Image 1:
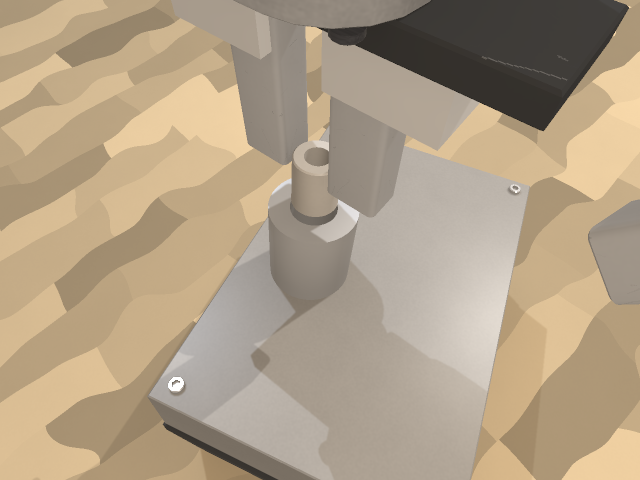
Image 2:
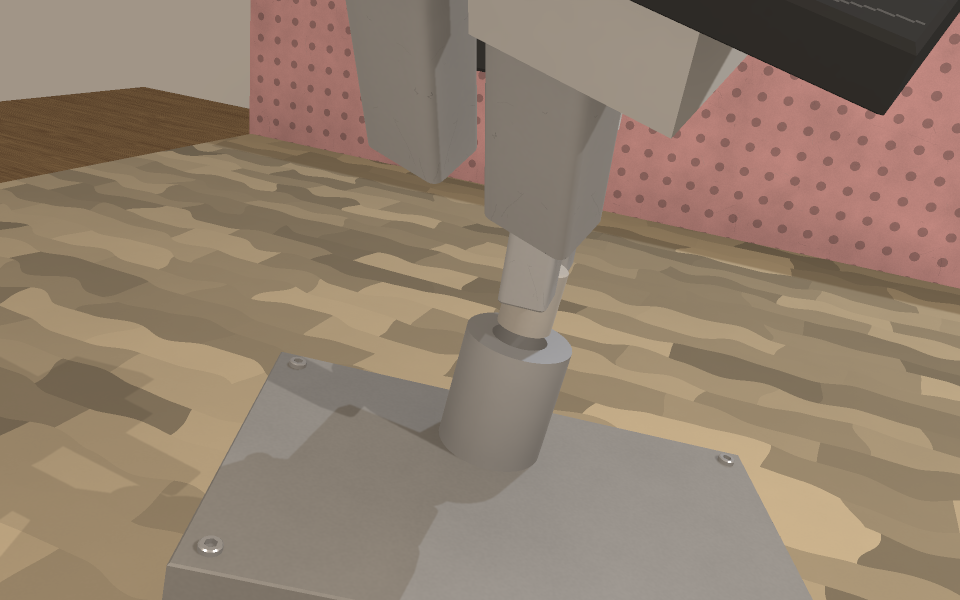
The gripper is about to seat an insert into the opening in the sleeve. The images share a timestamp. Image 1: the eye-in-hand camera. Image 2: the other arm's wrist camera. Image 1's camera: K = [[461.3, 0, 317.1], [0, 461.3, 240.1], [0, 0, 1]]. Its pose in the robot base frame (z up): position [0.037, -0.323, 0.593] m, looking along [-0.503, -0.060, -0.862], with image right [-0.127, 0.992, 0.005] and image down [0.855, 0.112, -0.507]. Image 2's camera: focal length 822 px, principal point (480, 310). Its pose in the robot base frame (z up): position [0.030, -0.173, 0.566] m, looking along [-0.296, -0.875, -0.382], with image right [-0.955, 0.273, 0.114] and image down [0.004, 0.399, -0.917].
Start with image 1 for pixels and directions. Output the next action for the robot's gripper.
It's lined up and straight, so guide it straight in.
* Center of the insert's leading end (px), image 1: (314, 199)
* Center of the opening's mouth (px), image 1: (313, 206)
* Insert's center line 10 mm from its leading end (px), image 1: (316, 171)
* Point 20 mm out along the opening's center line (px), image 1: (318, 150)
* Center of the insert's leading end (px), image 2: (523, 325)
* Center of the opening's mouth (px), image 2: (519, 336)
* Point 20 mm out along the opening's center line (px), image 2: (544, 256)
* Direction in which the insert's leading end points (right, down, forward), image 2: [-0.25, 0.90, 0.37]
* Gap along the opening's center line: 3 mm
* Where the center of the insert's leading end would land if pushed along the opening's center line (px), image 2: (520, 336)
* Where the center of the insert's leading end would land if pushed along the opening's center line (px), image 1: (314, 206)
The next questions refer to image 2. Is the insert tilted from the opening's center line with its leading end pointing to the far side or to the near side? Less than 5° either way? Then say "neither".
neither
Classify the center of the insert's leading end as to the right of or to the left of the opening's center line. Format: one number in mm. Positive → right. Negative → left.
0
